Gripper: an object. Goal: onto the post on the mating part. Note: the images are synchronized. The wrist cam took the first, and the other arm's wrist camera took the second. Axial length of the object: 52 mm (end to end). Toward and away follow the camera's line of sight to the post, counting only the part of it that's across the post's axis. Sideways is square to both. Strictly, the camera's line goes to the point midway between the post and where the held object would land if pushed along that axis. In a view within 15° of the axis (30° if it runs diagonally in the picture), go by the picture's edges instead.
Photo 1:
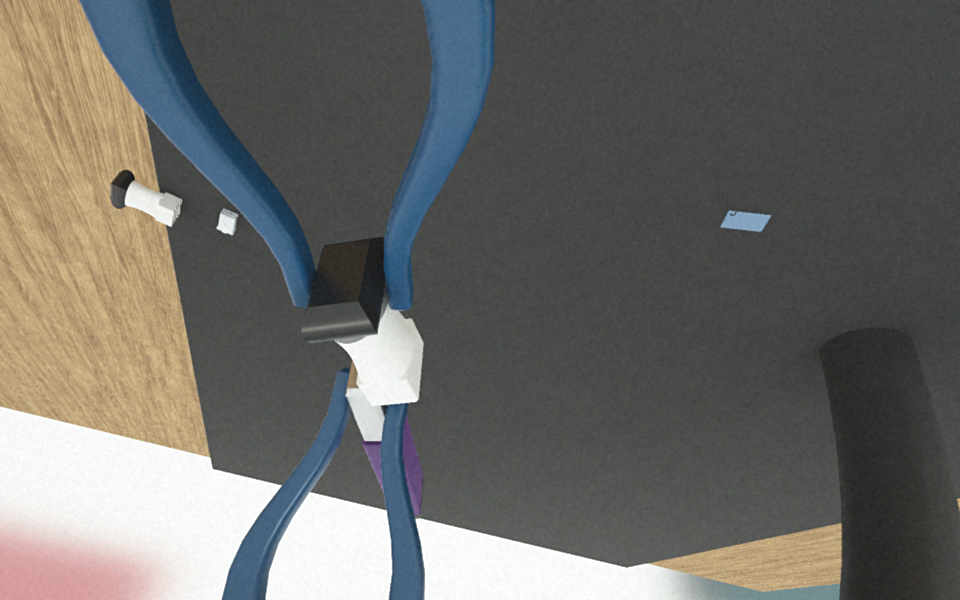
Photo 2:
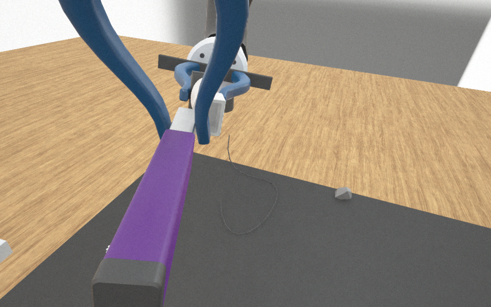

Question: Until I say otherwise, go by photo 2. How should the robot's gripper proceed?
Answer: Tilt the object's back end 9° right, pivoting on its leading end. Move the object 13 mm left and 5 mm away from the camera. Then slide it straight on.
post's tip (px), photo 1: (364, 369)
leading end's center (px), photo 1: (398, 372)
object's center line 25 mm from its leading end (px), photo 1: (373, 329)
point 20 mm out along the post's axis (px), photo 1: (353, 335)
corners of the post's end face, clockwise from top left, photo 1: (355, 349), (381, 348), (375, 390), (346, 391)
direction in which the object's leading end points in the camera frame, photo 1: [0.20, 0.63, 0.75]
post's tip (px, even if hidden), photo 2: (187, 122)
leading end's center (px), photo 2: (210, 117)
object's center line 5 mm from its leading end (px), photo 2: (209, 114)
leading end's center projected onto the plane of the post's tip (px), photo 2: (209, 120)
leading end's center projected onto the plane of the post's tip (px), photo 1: (399, 378)
